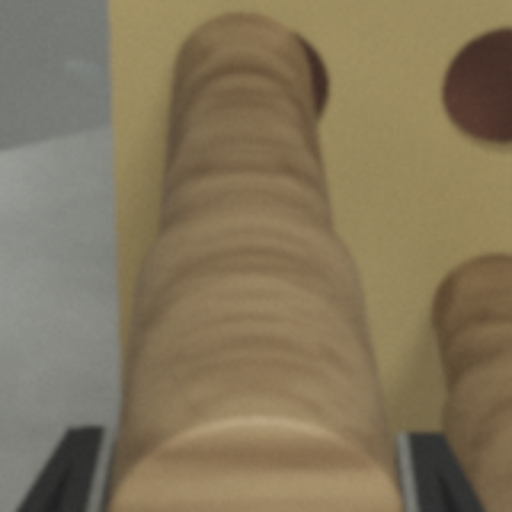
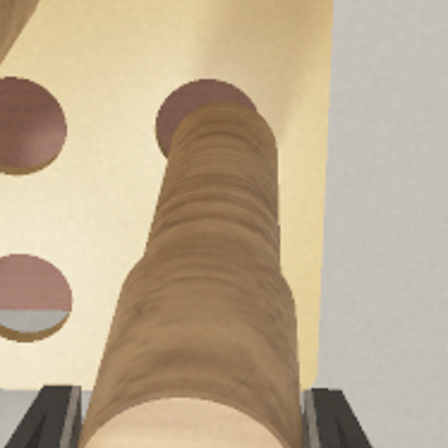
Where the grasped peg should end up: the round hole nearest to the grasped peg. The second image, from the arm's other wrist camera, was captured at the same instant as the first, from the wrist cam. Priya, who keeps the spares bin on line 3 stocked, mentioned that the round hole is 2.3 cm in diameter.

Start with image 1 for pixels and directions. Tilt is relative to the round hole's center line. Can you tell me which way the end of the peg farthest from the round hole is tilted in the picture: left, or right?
Right
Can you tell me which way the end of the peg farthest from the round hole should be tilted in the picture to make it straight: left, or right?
Left
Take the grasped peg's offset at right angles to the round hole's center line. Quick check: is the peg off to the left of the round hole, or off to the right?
It's off to the left.
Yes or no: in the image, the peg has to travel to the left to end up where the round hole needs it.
No
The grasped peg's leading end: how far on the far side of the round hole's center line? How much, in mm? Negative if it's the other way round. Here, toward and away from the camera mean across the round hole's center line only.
-3.4
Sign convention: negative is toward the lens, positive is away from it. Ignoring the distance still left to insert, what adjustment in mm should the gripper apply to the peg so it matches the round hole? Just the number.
3.4
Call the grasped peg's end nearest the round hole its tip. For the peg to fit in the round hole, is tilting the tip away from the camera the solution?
Yes
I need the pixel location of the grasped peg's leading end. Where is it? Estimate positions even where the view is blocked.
(240, 75)
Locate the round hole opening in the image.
(262, 88)
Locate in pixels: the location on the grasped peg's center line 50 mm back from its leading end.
(245, 221)
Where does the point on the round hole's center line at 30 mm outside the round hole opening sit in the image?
(258, 160)
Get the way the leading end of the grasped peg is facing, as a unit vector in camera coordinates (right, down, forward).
[-0.02, -0.33, 0.94]
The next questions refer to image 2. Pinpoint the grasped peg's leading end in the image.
(224, 152)
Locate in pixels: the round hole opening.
(207, 129)
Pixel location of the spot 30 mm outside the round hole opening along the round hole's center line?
(206, 188)
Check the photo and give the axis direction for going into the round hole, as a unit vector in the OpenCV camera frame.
[0.02, -0.29, 0.96]
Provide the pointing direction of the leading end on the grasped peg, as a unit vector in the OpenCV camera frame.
[0.07, -0.26, 0.96]
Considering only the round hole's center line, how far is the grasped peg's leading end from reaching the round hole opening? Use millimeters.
3.9 mm
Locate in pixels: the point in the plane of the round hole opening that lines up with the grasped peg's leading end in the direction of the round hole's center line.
(224, 145)
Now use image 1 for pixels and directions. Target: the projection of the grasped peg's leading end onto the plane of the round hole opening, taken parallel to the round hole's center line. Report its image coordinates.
(241, 68)
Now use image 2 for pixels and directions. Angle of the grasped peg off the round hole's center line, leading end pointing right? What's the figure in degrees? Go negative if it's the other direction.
3
